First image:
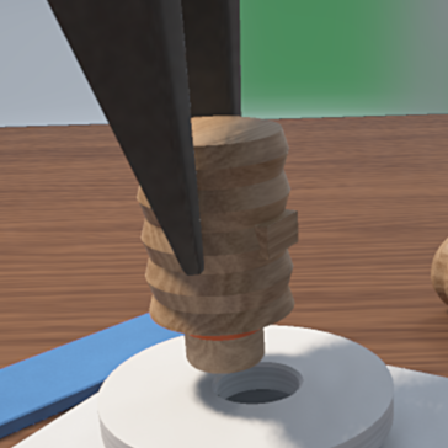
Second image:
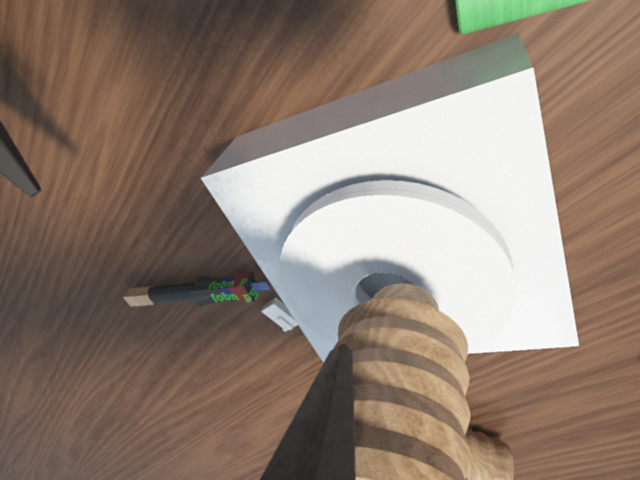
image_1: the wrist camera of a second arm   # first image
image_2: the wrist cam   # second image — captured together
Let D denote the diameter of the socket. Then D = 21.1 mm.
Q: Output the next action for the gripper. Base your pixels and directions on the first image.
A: Shift the held insert 7 mm to the right and 2 mm toward the viewer. Then guide it straight in.

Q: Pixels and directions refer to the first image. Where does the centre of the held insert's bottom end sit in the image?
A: (226, 356)

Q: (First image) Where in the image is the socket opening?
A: (257, 381)

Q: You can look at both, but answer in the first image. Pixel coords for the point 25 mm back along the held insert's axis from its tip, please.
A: (219, 262)

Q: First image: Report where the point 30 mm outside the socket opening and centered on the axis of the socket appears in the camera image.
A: (251, 269)

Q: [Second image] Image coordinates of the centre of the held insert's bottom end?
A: (405, 306)

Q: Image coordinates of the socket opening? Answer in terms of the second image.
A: (387, 298)

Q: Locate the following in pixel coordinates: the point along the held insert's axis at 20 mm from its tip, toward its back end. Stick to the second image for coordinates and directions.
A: (398, 362)

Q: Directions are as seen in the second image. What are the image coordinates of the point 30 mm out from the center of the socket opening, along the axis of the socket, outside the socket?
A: (373, 380)

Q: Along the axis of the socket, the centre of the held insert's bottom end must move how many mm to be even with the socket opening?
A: 7 mm

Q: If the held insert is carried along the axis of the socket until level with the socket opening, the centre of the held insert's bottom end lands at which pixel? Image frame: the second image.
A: (407, 290)

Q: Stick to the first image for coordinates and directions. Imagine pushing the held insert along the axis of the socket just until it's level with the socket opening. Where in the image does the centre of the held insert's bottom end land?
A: (227, 380)
